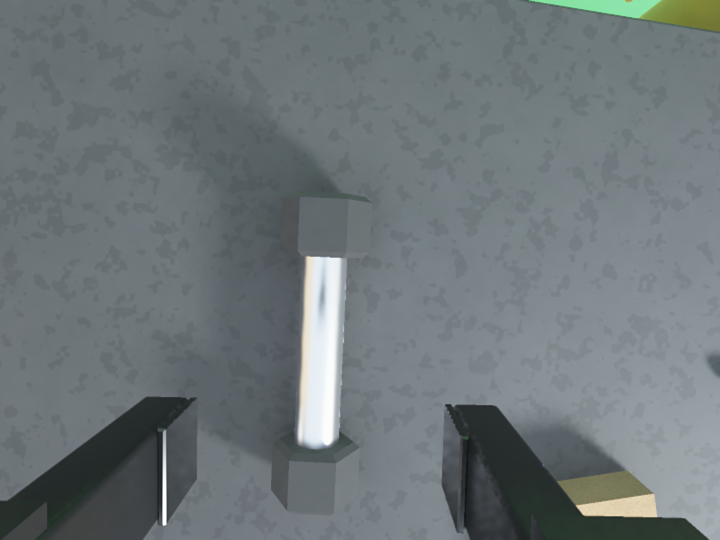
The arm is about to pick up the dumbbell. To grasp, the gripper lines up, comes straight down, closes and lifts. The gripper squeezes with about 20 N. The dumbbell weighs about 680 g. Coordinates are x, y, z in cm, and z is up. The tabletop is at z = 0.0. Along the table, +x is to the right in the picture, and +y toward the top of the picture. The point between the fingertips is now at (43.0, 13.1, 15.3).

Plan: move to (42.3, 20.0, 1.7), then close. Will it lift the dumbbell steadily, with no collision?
No.

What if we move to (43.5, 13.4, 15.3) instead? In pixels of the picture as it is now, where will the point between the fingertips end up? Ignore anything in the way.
(341, 430)

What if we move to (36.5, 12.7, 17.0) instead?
(49, 484)
